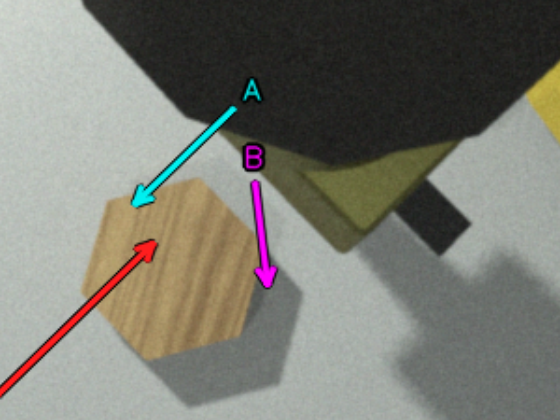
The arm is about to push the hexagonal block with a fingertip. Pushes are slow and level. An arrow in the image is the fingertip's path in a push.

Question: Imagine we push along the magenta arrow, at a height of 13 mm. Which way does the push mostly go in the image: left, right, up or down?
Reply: down

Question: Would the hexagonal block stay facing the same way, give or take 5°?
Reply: No
